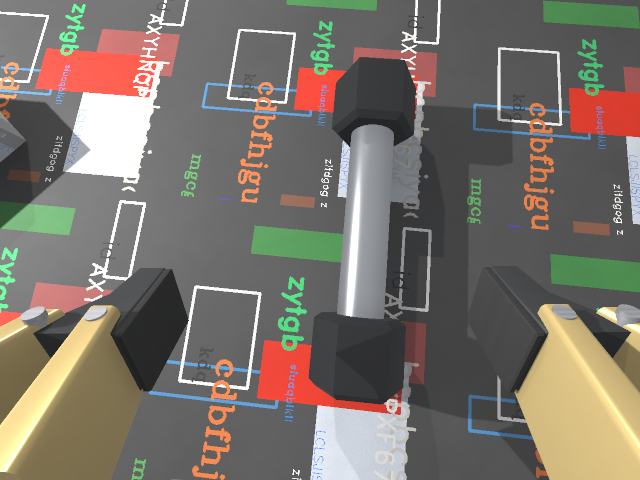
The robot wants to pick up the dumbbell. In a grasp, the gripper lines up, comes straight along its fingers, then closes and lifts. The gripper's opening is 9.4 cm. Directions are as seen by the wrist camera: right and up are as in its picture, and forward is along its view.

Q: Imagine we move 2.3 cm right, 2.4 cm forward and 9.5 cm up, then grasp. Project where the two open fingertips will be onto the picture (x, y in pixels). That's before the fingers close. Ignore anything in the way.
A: (267, 49) and (500, 44)

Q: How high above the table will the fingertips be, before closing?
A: 7.3 cm

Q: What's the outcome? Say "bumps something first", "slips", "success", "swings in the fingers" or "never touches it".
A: never touches it

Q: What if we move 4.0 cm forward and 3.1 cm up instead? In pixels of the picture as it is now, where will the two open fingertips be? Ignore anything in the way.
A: (221, 211) and (428, 209)

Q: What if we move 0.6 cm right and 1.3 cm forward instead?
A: (213, 289) and (471, 287)

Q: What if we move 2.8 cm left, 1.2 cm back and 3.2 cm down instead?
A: (63, 414) and (396, 416)

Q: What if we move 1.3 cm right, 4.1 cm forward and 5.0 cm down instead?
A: (250, 387) and (454, 387)

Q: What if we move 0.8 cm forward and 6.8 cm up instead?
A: (192, 97) and (461, 93)

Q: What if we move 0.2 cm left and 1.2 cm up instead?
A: (174, 258) and (466, 255)

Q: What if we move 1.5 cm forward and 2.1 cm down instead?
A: (200, 343) and (452, 343)
